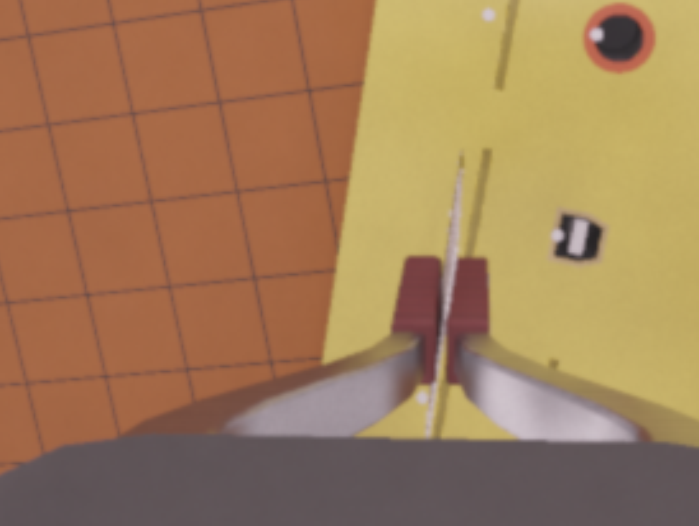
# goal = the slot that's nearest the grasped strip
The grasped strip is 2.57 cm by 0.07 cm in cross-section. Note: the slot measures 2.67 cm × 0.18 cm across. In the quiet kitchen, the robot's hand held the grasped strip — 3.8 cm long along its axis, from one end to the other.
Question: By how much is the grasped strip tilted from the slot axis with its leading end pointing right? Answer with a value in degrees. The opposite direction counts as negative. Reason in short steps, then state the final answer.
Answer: Leading end at x=451, y=220
30 mm back along its center line: x=444, y=310
If it were straight, that would be at x=423, y=307
The difference has a component of 20.4 px right
At about 7.52 px/mm, that's 20.4 / 7.52 = 2.7 mm
Its back end leans asin(2.7 / 30) = 5° that way, so its leading end points left
Answer: -5

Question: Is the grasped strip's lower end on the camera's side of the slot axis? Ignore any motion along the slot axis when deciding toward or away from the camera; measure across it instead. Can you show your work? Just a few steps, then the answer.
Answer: Leading end at x=451, y=220, slot at x=475, y=218
Gap along the axis ≈ 11.7 mm
Pushed straight in, it lands at x=459, y=195
Its miss has a component of 17.1 px towards the camera
Scale that way ≈ 5.14 px/mm
Offset = 17.1 / 5.14 = 3.3 mm
Answer: Yes

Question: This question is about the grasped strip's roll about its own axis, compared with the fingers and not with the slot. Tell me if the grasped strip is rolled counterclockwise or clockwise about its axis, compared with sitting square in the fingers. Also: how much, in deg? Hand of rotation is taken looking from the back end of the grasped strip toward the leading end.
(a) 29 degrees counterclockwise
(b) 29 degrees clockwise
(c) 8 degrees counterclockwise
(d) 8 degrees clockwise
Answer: d

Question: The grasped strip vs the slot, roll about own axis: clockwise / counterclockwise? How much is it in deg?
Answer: Counterclockwise, 1 degree
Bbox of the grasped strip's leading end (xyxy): [439, 149, 464, 288]
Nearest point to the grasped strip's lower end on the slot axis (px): x=468, y=244
